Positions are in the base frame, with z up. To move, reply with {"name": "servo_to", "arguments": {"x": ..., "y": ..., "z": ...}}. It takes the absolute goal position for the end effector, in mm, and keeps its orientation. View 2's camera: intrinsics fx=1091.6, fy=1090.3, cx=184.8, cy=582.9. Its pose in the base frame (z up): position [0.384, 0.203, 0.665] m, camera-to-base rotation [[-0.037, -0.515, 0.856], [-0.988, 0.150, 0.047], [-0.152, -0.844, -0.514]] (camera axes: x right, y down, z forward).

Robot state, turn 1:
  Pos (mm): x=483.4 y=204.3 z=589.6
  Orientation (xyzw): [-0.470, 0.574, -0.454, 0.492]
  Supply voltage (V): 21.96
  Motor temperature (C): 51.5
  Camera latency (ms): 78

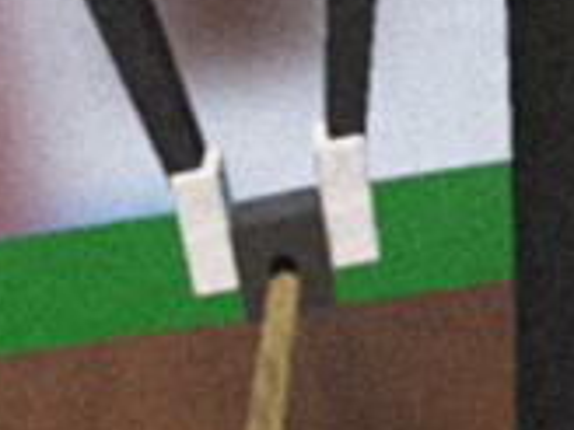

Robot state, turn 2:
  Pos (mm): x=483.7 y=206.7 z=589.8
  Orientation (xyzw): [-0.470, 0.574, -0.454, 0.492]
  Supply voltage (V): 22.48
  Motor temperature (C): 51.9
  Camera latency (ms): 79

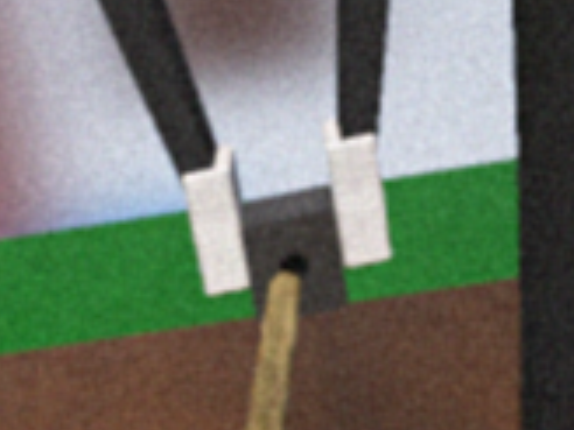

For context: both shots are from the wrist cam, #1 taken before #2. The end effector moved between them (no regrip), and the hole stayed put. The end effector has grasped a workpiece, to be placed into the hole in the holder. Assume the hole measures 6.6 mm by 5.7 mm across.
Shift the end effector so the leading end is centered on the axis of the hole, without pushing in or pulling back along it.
{"name": "servo_to", "arguments": {"x": 483.5, "y": 205.0, "z": 588.0}}
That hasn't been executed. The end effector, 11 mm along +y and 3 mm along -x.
{"name": "servo_to", "arguments": {"x": 480.7, "y": 217.7, "z": 589.8}}
